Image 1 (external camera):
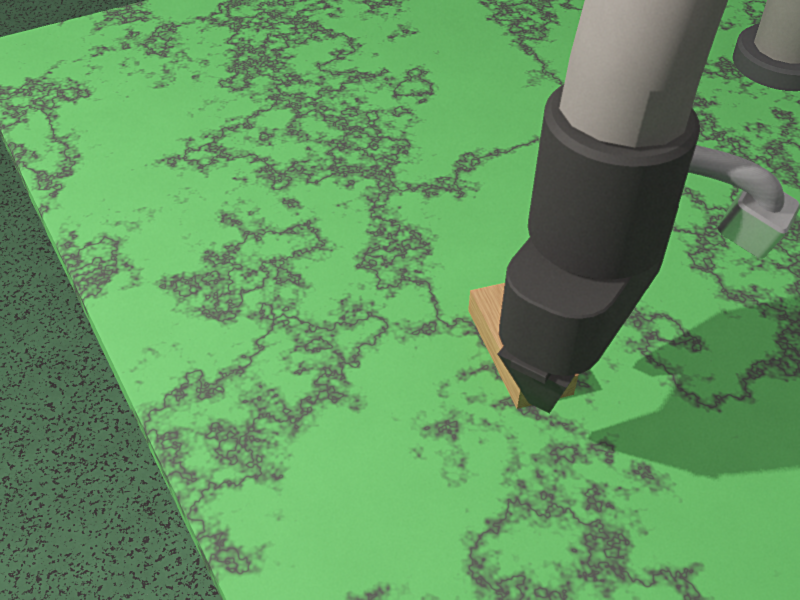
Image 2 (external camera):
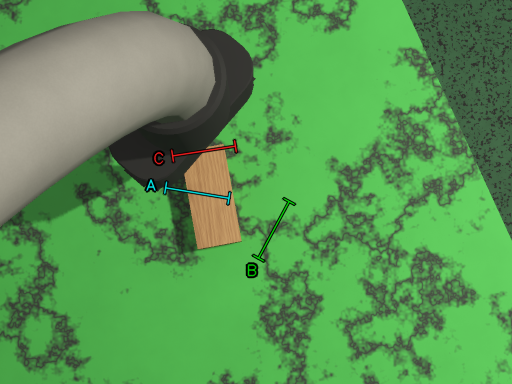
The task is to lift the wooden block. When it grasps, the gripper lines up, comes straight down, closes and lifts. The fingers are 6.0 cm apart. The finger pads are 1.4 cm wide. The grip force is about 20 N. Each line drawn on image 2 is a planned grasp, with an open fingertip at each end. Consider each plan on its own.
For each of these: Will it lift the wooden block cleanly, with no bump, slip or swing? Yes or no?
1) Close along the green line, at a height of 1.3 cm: No
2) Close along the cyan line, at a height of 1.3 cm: No
